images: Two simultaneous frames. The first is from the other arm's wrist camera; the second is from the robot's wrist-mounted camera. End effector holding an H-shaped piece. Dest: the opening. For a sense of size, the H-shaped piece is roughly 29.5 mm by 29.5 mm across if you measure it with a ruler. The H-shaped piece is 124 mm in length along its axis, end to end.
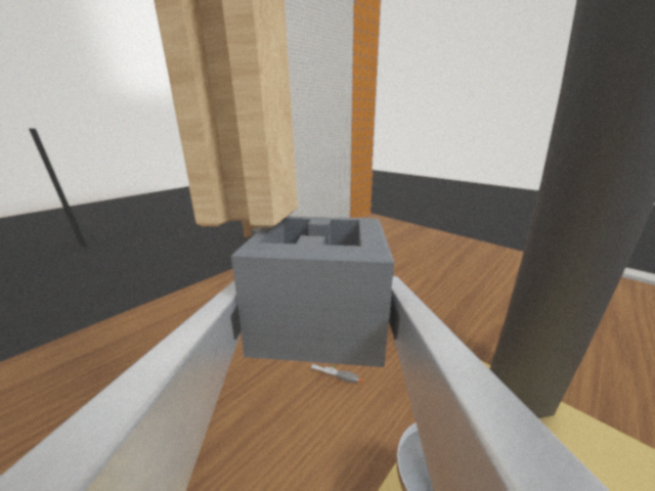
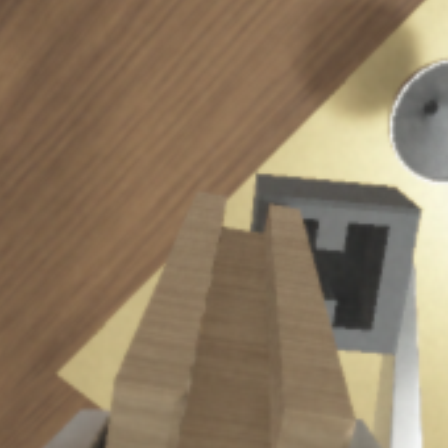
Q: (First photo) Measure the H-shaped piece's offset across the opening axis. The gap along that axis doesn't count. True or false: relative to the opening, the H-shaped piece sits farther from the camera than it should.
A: True
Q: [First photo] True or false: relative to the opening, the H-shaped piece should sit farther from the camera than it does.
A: False
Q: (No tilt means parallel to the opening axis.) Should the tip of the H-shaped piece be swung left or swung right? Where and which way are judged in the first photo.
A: It should be swung left.
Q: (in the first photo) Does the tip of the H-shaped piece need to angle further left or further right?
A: Further left
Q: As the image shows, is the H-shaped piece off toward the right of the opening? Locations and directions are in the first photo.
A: No
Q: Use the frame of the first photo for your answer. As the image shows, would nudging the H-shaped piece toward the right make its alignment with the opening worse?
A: No
